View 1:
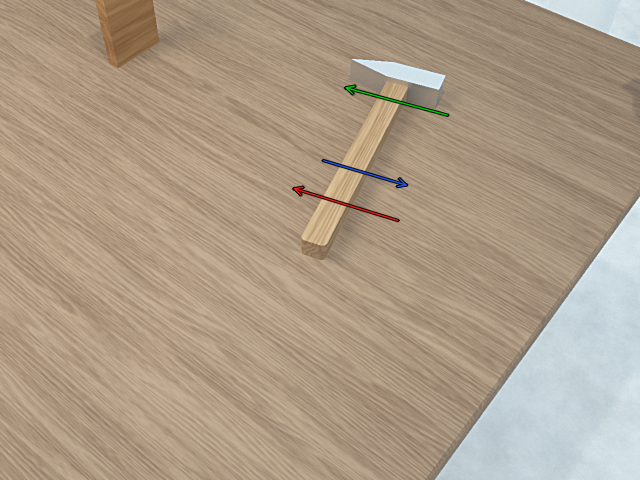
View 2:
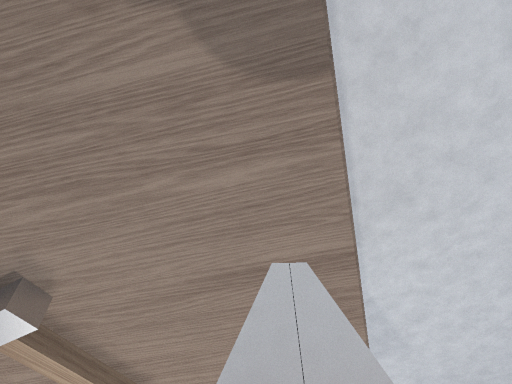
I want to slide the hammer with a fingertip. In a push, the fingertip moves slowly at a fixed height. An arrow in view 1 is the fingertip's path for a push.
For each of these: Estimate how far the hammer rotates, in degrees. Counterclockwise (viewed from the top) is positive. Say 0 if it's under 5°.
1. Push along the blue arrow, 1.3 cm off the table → 27
